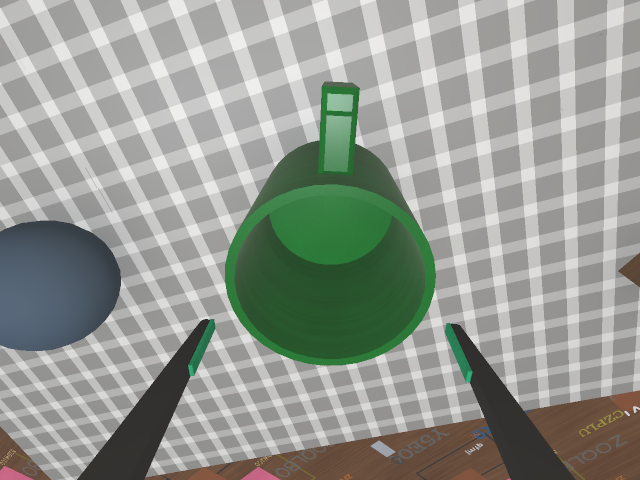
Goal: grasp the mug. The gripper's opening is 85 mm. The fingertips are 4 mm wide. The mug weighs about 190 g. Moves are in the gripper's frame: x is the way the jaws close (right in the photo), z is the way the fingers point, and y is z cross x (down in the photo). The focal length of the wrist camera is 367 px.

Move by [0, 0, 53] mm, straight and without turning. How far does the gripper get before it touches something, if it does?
All the way

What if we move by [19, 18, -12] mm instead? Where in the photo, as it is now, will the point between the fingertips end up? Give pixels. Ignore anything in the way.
[380, 387]

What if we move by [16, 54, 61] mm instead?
[356, 334]
